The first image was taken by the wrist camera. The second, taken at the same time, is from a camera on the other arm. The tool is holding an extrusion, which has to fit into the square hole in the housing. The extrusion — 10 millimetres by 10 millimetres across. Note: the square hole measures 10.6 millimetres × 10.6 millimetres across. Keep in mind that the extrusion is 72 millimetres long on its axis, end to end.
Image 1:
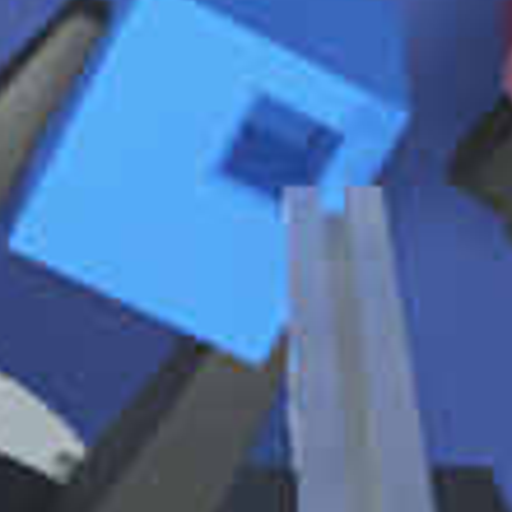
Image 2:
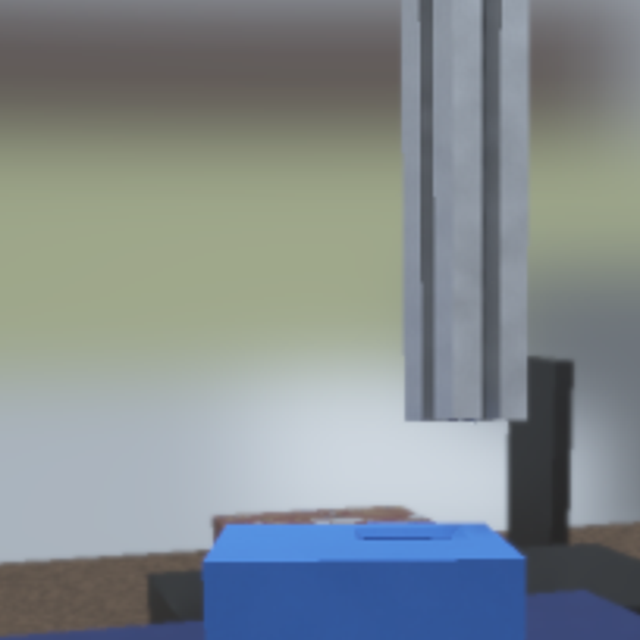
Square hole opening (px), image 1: [281, 157]
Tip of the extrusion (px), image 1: [332, 231]
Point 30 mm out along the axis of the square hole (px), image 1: [276, 276]
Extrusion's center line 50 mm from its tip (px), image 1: [354, 451]
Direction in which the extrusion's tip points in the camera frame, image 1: [-0.07, -0.43, 0.90]
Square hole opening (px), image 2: [409, 533]
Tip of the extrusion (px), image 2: [465, 420]
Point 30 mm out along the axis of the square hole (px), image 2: [409, 264]
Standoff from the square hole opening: 1.3 cm
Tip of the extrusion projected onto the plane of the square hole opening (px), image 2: [464, 532]
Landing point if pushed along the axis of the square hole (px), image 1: [331, 182]

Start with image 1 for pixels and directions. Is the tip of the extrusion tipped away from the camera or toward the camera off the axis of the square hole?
Away

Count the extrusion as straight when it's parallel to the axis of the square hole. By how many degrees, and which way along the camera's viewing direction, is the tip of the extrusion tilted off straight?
3° away from the camera

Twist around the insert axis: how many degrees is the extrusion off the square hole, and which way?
29°, counterclockwise

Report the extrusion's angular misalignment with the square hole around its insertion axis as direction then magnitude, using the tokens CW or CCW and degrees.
CCW 29

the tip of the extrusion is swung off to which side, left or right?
left

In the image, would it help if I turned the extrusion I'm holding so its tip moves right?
Yes

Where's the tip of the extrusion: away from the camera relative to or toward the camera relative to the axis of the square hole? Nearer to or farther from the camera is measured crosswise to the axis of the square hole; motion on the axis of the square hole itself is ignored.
Away
